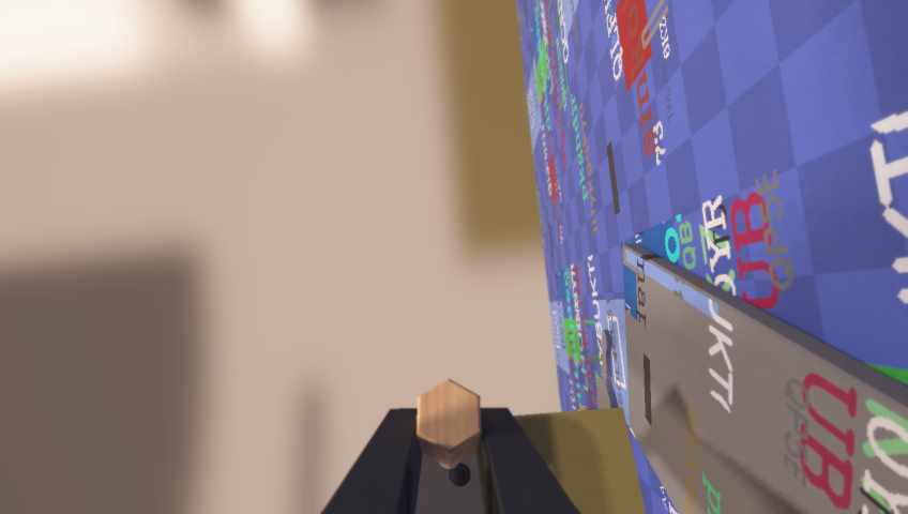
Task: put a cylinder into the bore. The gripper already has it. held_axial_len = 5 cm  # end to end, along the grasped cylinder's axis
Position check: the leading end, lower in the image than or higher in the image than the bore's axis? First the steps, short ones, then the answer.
Leading end at (449,457), bore at (459,474)
Gap along the axis ≈ 33.2 mm
Pushed straight in, it lands at (459,466)
Its miss has a component of 7.7 px toward the top of the picture
Scale that way ≈ 3.19 px/mm
Offset = 7.7 / 3.19 = 2.4 mm
So: Higher
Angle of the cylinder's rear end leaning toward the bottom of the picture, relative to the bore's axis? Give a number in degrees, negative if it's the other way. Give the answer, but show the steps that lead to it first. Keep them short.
Leading end at (449,457)
50 mm back along its center line: (449,414)
If it were straight, that would be at (422,431)
The difference has a component of 16.7 px toward the top of the picture
At about 5.37 px/mm, that's 16.7 / 5.37 = 3.1 mm
Its rear end leans asin(3.1 / 50) = 4° that way, so its leading end points toward the bottom of the picture
So: -4
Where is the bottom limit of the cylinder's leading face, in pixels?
(449,469)
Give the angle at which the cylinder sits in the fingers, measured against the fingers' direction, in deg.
32
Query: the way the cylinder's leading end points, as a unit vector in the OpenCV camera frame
[0.00, 0.52, 0.85]
